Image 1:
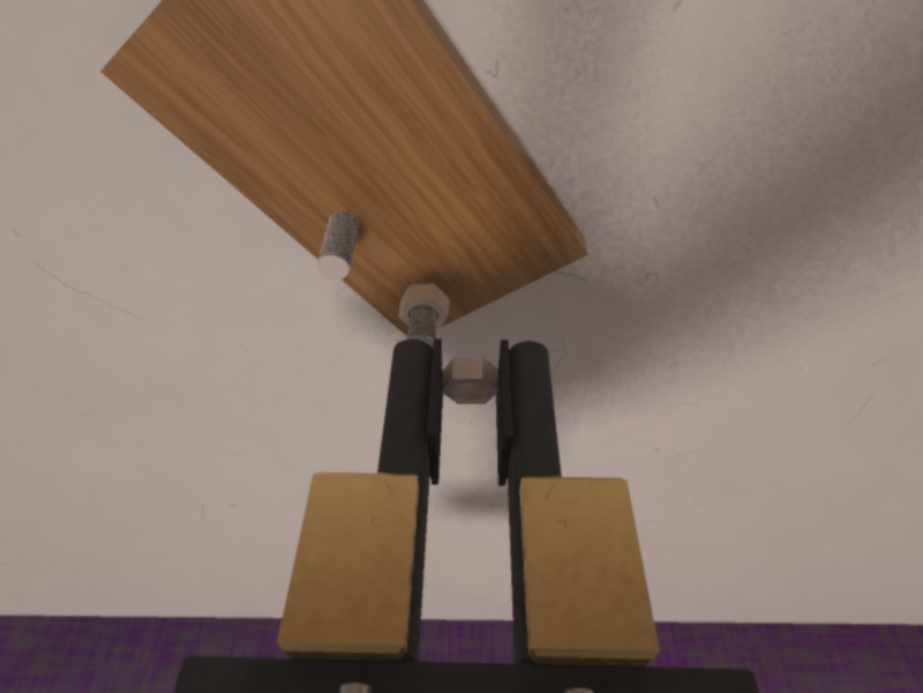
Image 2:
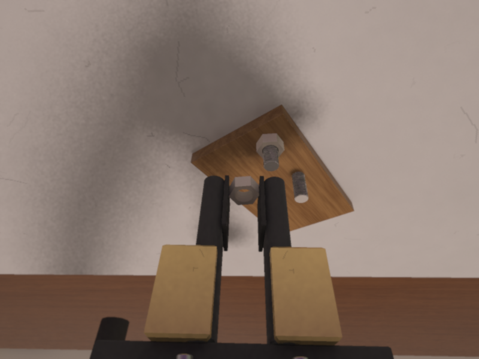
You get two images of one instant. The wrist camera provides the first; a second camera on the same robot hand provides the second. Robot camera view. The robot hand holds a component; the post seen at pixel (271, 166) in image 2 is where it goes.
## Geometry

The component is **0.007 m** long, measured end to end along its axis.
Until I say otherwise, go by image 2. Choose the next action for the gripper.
Tilt the component's tail end 6.5 degrees away from the camera, pivoting on its leading end. Move the component 14.0 mm right and 1.8 mm towards the camera. Then slide it straight on.
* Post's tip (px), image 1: x=420, y=344
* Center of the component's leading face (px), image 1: x=470, y=369
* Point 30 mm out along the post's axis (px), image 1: x=412, y=437
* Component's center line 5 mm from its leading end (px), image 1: x=469, y=385
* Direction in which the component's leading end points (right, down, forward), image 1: [0.04, -0.82, 0.57]
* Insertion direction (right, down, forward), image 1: [0.02, -0.75, 0.66]
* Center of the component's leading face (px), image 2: x=243, y=185
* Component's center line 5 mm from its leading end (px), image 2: x=244, y=193
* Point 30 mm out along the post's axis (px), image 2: x=274, y=216
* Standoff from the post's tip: 10.7 mm
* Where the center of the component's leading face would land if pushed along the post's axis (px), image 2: x=244, y=169
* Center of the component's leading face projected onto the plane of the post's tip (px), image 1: x=470, y=339
